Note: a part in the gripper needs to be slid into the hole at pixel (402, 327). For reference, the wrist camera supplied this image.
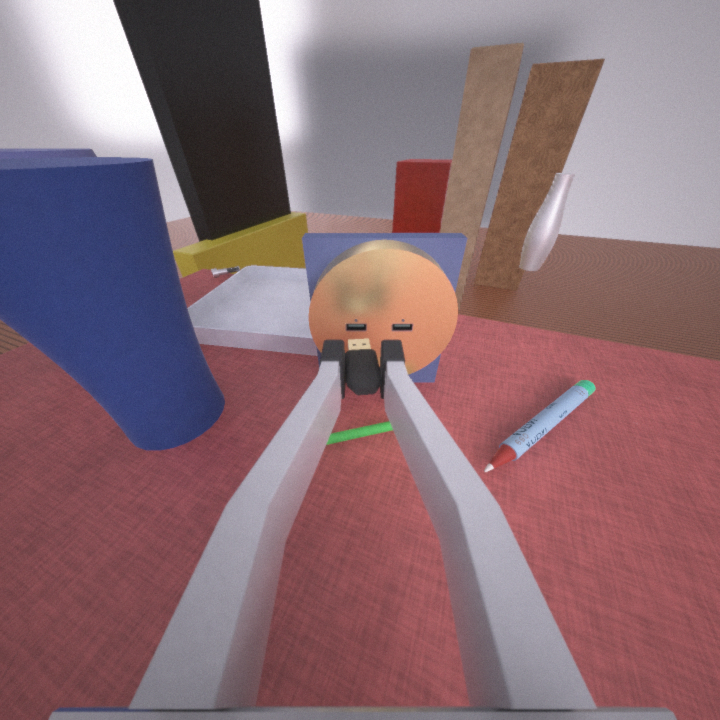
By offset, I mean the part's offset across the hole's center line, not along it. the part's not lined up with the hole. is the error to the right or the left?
to the left
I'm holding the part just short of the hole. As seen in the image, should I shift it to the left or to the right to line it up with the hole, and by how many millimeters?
To the right, 27.0 mm
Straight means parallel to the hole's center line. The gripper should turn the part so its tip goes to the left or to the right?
So the tip goes to the right.
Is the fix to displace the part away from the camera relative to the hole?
Yes
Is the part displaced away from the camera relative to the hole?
No
